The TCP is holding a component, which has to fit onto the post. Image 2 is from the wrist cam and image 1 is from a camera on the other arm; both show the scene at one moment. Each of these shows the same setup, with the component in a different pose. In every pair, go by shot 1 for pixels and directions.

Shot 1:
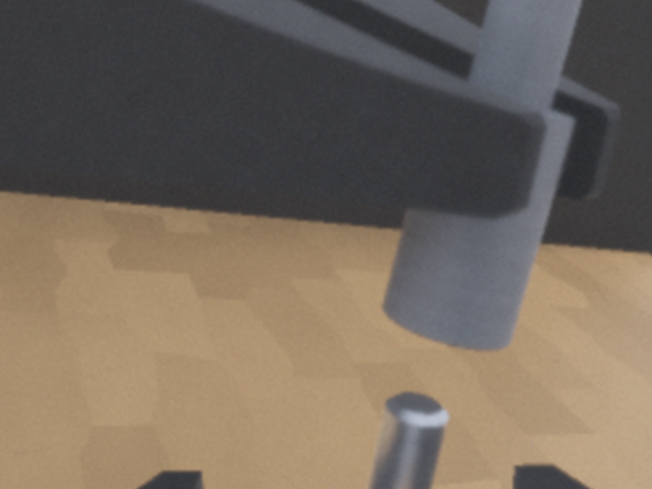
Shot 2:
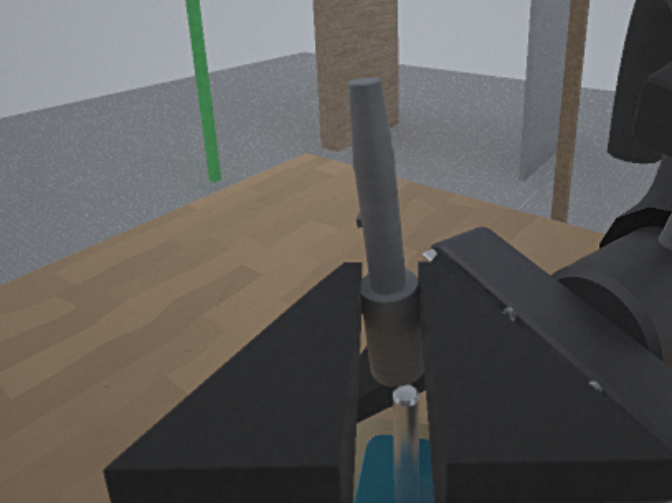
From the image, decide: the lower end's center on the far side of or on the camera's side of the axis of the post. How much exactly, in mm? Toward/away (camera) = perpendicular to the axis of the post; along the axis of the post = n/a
1.7 mm to the far side

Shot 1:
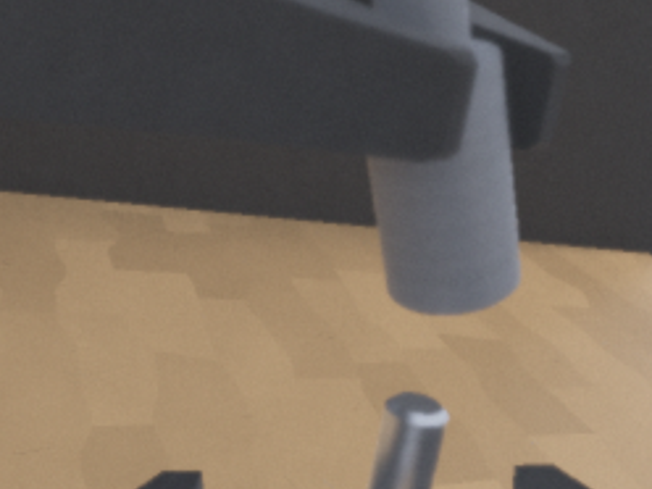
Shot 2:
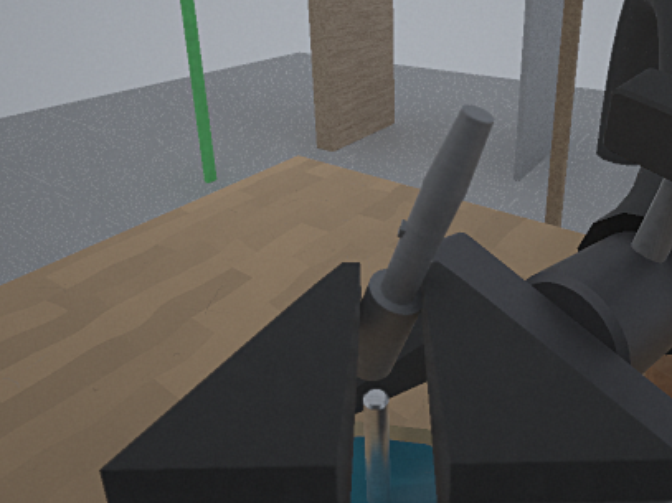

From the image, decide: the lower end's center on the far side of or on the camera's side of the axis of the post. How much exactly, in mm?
1.8 mm to the far side
